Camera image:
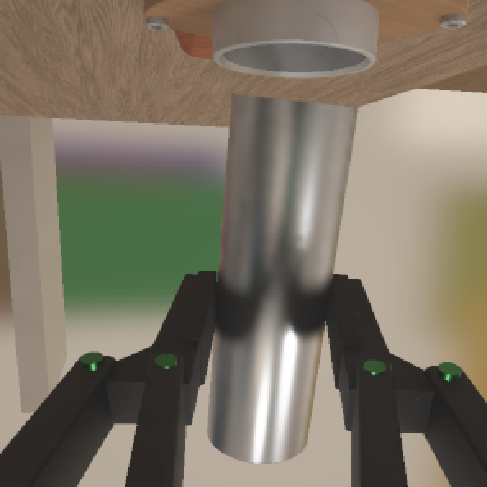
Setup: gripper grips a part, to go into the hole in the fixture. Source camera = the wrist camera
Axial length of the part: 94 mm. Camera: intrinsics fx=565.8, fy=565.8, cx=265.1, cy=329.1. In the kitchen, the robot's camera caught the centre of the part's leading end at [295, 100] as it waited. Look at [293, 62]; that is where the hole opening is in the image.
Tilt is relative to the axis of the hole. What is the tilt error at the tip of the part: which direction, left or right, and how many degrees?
Right, 5°
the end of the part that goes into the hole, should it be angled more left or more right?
left
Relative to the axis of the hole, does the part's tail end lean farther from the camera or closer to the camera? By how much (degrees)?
Farther, 8°
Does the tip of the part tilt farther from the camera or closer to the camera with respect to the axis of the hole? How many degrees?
Closer, 8°
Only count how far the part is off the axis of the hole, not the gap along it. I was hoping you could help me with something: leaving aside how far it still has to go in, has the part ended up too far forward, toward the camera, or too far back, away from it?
forward
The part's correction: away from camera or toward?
Away from the camera.
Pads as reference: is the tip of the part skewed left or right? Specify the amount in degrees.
Right, 5°
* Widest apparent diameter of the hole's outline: 142 px
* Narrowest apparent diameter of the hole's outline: 31 px
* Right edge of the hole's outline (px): [364, 64]
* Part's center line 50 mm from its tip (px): [272, 298]
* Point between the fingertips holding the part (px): [272, 294]
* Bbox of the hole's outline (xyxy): [223, 45, 365, 76]
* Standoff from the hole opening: 9.8 mm
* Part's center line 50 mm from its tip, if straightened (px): [287, 306]
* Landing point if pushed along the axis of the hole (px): [296, 56]
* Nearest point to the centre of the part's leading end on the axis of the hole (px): [292, 104]
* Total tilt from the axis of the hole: 9°
